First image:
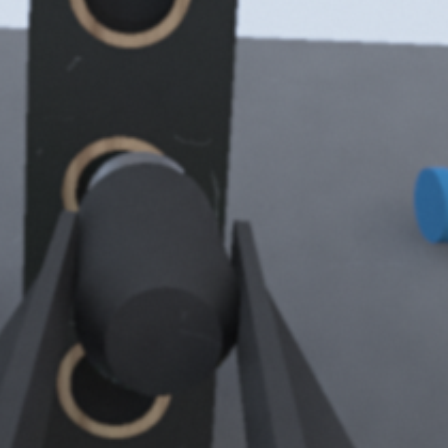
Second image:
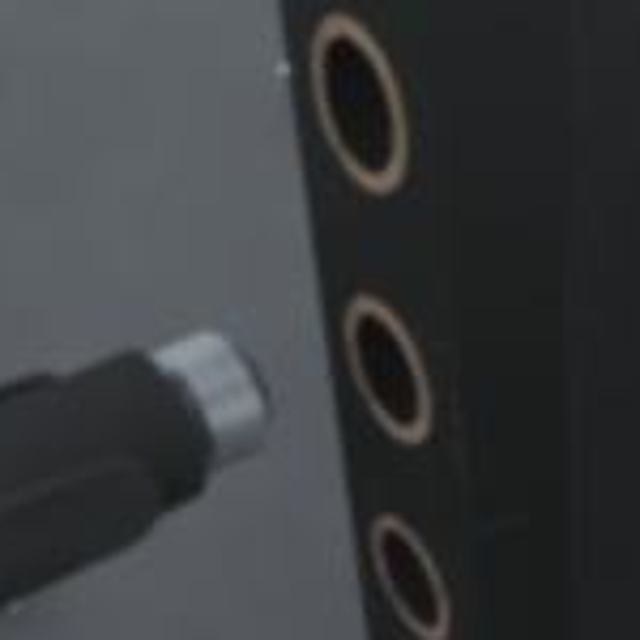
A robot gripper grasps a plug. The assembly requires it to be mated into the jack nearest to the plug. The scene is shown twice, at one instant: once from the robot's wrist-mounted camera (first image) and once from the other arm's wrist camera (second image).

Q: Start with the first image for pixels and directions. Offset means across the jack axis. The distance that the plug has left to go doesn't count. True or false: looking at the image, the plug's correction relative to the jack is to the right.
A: False
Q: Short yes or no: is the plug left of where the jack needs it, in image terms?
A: No
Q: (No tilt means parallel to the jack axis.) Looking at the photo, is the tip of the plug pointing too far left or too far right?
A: It's pointing too far left.
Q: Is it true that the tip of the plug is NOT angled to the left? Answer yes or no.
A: no
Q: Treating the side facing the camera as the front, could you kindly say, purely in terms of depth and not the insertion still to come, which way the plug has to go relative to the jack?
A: Toward the back
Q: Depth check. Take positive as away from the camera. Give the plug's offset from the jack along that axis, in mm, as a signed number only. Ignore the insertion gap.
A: -10.5
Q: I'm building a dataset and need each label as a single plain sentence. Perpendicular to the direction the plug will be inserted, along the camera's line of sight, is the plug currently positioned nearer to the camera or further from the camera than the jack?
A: It is positioned nearer to the camera.
